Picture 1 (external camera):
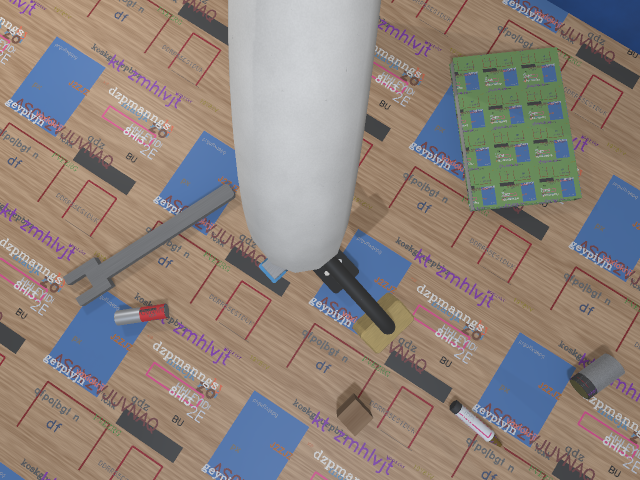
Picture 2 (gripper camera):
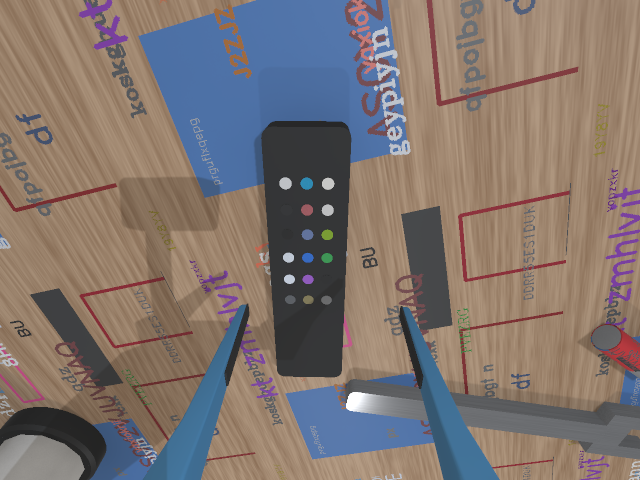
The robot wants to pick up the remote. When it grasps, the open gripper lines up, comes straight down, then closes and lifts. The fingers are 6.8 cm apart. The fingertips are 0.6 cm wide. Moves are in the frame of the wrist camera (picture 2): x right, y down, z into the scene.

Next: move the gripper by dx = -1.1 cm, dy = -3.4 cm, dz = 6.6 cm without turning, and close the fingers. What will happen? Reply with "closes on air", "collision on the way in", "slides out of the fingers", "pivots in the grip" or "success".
success

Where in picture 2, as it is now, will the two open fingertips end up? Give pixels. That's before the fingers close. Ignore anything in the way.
(251, 236) and (359, 237)

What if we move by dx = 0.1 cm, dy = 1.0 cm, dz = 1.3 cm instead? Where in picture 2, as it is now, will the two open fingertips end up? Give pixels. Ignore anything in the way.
(256, 323) and (396, 325)

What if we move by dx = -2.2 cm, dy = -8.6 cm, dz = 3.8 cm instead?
(223, 141) and (345, 142)

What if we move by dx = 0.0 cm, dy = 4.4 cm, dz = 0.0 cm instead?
(249, 406) and (399, 408)

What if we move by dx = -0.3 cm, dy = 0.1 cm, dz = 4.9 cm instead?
(261, 295) and (377, 296)
